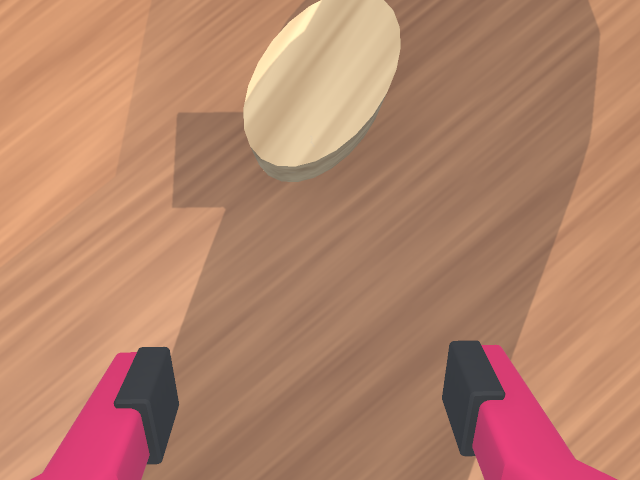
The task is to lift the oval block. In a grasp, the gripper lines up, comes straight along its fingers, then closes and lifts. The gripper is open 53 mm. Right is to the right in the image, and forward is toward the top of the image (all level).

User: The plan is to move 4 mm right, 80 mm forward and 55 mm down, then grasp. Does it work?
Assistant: Yes.

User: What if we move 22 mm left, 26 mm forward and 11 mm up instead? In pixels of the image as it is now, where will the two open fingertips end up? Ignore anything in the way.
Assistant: [33, 242] and [335, 238]

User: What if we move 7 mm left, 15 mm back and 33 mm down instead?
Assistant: [183, 407] and [386, 402]
